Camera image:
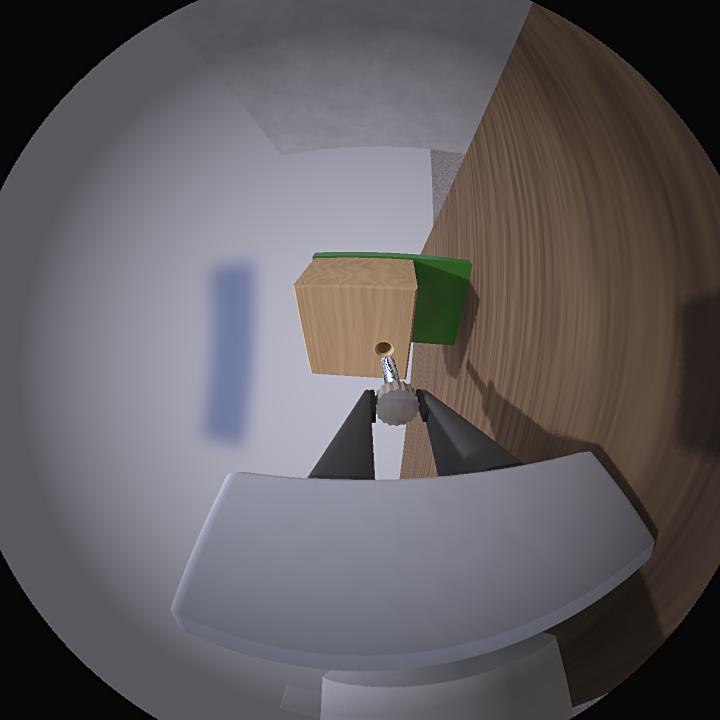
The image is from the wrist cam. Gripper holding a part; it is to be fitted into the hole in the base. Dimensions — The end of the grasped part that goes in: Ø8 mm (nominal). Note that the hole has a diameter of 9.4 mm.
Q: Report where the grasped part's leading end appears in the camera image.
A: (387, 361)
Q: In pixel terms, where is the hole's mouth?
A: (384, 349)
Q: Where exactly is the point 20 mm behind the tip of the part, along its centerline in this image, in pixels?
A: (391, 377)
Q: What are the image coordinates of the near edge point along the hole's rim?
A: (384, 343)
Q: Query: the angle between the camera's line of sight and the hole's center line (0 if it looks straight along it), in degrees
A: 40 degrees
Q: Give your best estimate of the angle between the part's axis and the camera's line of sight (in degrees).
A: 24 degrees
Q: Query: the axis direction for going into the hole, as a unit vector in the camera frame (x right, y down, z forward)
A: [0.11, -0.70, 0.71]
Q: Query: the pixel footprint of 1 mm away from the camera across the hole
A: 1.2
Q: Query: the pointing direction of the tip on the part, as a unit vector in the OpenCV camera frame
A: [0.00, -0.43, 0.90]
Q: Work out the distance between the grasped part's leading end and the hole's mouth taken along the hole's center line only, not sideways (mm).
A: 13 mm
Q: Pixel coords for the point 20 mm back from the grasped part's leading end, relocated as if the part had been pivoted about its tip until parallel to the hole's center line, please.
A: (386, 386)
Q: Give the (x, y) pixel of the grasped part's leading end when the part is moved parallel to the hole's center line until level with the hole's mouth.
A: (388, 347)
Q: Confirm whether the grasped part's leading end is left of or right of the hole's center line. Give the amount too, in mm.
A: Right, 3 mm
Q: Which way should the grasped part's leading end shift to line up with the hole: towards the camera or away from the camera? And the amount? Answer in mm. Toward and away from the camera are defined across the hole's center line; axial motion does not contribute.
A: Away, 2 mm
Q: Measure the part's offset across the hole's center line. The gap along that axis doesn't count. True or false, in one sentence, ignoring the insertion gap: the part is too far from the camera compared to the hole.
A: False, it is not too far from the camera.
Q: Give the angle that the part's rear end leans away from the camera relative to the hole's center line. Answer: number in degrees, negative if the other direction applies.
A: -19
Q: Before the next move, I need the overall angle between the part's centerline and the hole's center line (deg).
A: 20 degrees
